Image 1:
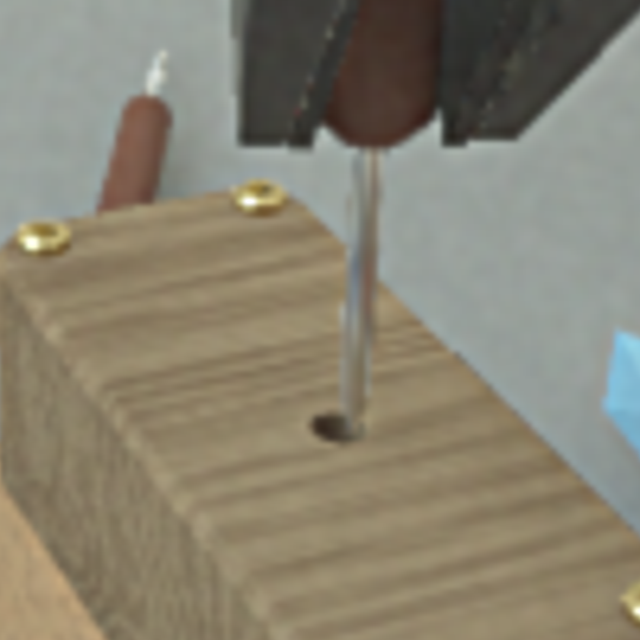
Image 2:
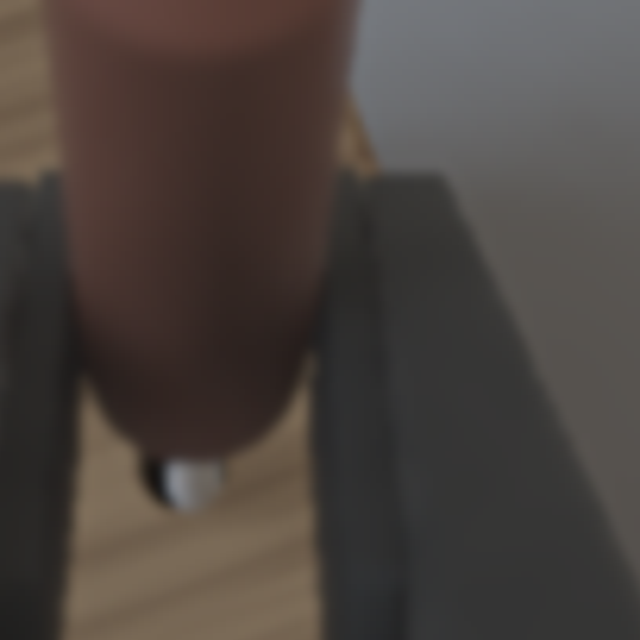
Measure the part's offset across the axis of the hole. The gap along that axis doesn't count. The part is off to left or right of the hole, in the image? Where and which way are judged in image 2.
Right

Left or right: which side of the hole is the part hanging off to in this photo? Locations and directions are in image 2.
right

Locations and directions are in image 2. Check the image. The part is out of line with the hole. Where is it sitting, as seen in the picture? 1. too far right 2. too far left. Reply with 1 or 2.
1

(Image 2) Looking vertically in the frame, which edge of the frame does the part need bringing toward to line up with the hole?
The top edge

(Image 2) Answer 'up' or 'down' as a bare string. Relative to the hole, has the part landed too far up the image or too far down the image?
down
